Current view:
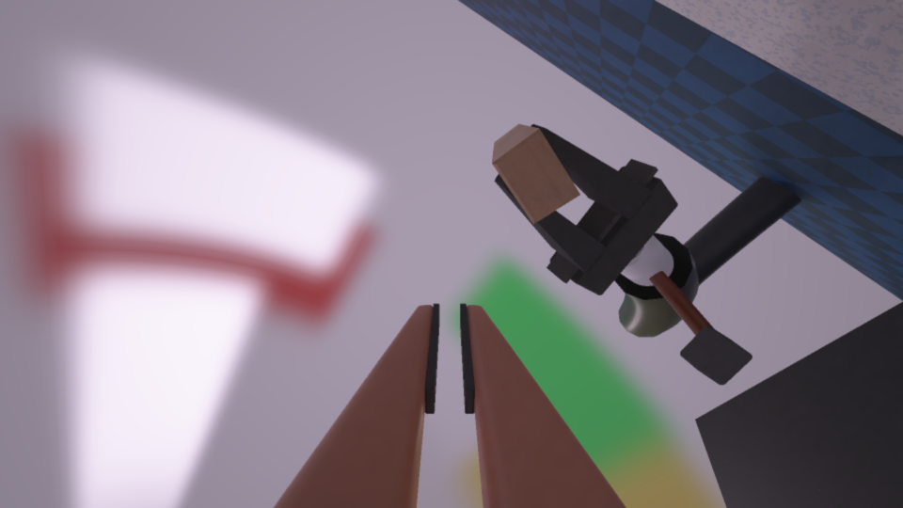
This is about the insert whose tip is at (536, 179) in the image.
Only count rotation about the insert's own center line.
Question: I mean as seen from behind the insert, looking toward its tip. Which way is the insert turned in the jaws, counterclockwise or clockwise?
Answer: counterclockwise
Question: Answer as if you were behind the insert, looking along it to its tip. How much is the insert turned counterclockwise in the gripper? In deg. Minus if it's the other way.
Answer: 20.4
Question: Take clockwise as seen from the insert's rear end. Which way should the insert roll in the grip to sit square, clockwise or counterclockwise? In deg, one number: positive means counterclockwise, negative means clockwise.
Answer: -20.4
